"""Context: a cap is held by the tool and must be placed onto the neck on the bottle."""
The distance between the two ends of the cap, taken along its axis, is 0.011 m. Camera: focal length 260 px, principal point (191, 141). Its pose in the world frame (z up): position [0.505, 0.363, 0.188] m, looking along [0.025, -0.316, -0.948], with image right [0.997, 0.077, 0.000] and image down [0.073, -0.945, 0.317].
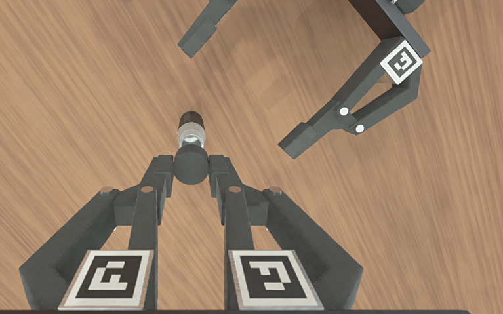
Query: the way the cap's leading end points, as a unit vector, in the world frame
[0.04, 0.02, -1.00]

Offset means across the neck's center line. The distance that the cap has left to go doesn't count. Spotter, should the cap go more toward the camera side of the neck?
Yes

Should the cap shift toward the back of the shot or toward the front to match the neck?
Toward the front

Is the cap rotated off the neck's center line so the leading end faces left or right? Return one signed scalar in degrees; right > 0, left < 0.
2.2

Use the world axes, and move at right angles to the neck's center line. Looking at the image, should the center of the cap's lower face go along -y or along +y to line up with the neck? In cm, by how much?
+y, 0.2 cm

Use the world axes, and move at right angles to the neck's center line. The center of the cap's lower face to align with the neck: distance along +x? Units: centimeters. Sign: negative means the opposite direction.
0.0

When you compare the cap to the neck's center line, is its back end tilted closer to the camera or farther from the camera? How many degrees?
farther, 1.1°

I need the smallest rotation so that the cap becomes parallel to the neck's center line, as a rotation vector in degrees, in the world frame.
[-1, 2, 0]
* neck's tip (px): (191, 146)
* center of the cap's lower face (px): (191, 159)
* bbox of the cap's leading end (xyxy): [174, 143, 208, 174]
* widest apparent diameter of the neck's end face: 24 px
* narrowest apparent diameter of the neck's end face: 23 px
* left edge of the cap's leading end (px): (174, 159)
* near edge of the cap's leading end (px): (191, 143)
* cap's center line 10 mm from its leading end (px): (190, 167)
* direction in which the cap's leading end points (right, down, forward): [0.04, -0.34, 0.94]
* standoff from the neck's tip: 1.7 cm
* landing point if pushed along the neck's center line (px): (191, 148)
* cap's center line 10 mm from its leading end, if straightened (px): (191, 167)
